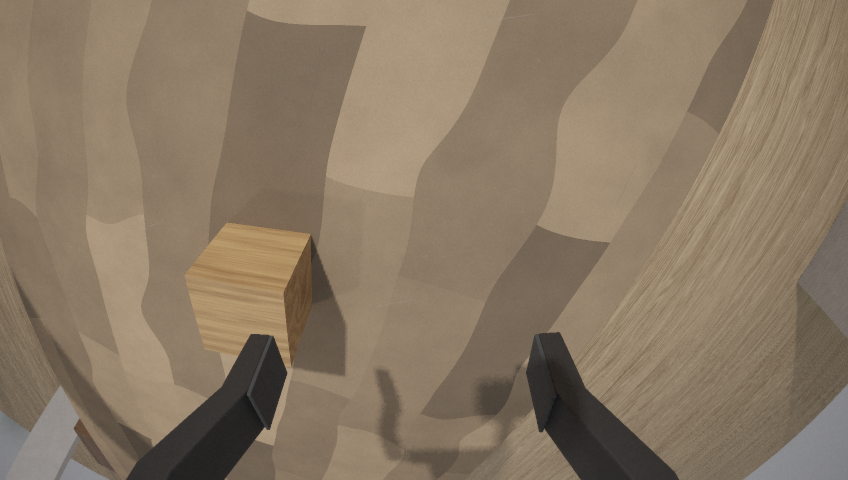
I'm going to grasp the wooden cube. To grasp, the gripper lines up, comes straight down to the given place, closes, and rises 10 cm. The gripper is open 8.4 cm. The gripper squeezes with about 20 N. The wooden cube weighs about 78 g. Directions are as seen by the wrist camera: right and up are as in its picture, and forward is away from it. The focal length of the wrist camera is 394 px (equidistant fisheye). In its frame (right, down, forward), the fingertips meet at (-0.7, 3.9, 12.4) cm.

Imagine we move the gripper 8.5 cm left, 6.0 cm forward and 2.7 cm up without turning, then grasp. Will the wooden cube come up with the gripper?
Yes.

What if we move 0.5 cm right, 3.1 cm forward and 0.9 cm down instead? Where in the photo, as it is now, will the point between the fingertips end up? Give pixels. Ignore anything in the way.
(420, 357)

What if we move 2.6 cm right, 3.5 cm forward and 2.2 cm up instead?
(470, 280)

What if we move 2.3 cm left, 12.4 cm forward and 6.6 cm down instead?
(379, 396)

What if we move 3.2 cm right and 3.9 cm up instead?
(502, 239)

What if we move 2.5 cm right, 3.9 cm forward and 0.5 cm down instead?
(466, 341)

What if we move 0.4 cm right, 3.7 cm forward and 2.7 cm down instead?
(417, 391)

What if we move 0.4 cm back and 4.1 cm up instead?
(401, 233)

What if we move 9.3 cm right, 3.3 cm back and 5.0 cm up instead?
(720, 199)
